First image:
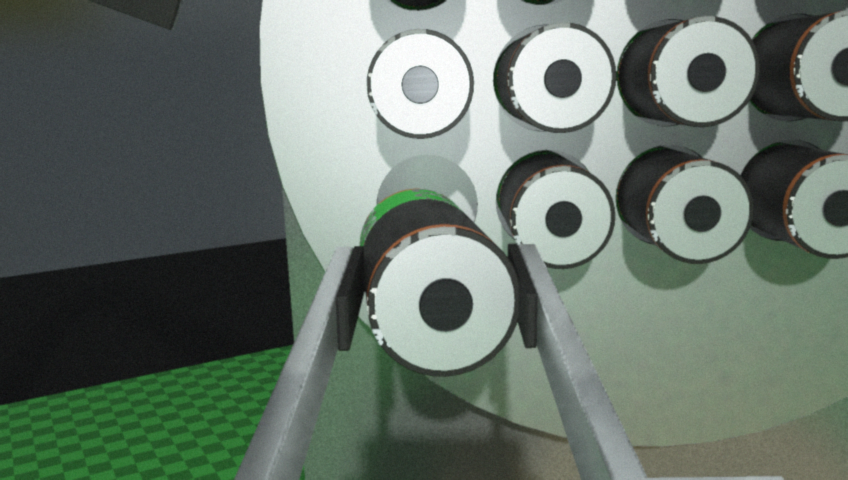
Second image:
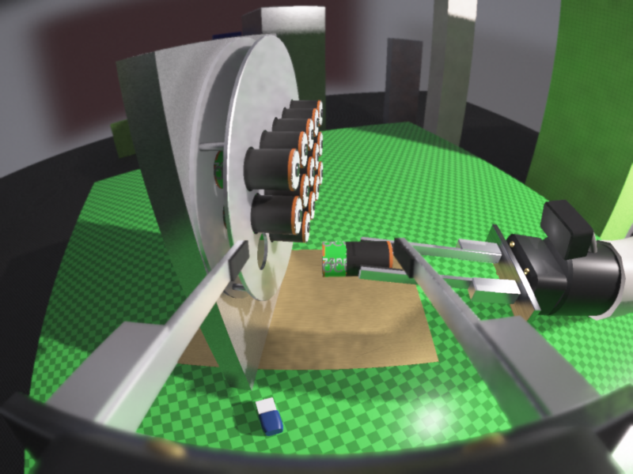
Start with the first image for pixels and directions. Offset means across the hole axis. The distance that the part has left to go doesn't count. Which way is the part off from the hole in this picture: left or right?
left

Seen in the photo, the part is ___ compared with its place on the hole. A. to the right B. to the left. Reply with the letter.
B

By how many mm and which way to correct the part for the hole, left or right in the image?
2.1 mm right

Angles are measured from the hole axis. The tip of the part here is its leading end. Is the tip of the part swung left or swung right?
It's swung left.

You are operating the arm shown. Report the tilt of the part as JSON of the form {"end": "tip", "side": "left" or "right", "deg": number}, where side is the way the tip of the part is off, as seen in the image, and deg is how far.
{"end": "tip", "side": "left", "deg": 7}

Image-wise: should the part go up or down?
Up

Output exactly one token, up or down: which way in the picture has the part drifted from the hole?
down

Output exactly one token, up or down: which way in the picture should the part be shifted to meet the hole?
up
